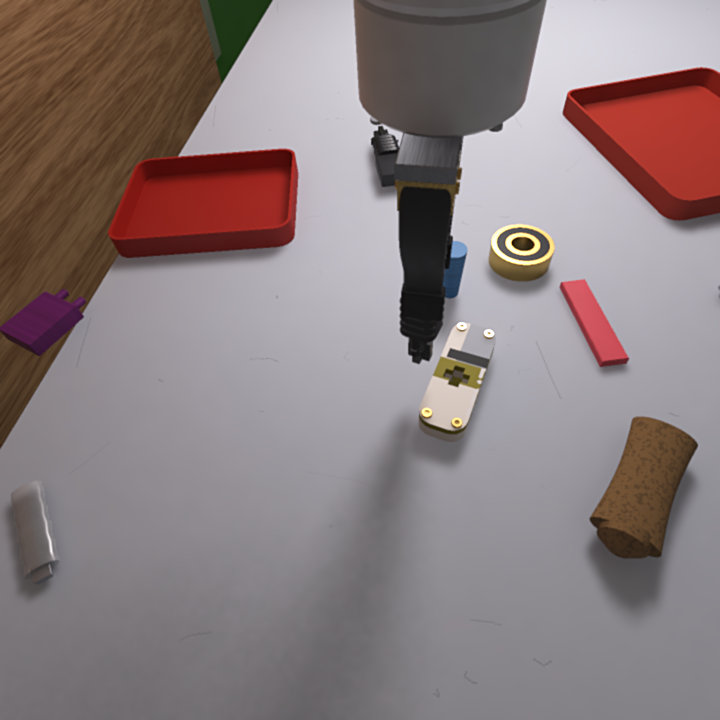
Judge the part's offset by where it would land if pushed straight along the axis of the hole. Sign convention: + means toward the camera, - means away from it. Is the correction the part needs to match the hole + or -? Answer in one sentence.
The correction is +.

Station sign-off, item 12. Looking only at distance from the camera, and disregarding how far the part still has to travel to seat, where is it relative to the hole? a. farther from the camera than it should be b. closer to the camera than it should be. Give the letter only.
a

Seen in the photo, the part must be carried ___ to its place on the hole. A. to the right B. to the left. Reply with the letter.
A

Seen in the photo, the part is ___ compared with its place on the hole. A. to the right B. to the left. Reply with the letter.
B

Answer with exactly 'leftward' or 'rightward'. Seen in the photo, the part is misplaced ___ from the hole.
leftward

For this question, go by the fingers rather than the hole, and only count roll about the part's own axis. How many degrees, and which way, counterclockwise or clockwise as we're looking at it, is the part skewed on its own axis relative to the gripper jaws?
14.2 degrees clockwise

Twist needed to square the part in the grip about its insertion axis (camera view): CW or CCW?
CCW

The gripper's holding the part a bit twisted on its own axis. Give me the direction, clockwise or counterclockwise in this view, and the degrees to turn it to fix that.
Counterclockwise, 14.2°
